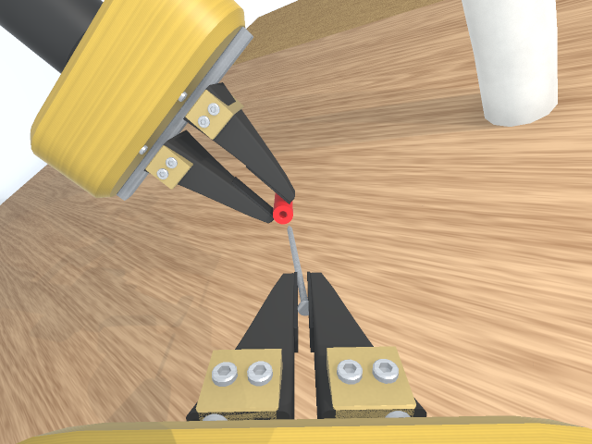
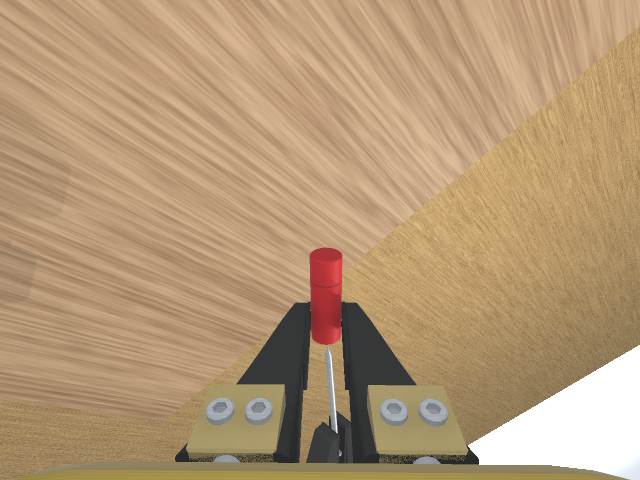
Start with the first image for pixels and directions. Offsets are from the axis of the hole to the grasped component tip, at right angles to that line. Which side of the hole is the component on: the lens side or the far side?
the far side

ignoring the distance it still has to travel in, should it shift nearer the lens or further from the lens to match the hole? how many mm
nearer the lens, 2 mm

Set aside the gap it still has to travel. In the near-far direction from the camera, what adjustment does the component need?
Move it nearer the camera.

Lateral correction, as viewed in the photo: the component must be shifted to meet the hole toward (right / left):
Left

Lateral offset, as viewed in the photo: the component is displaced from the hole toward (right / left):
Right

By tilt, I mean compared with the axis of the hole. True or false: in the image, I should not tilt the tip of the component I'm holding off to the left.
True
